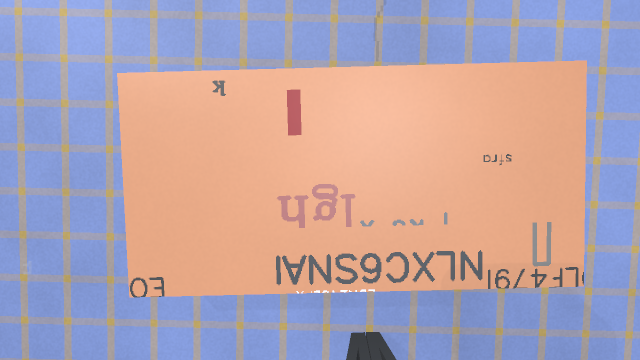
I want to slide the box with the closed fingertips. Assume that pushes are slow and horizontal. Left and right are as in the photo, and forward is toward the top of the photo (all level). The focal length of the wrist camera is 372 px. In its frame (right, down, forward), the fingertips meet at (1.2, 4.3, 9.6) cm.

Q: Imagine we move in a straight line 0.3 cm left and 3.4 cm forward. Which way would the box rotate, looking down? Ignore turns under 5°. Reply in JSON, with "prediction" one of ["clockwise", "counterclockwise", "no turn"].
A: {"prediction": "no turn"}

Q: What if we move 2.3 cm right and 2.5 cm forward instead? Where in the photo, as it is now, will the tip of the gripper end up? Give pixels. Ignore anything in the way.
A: (454, 253)
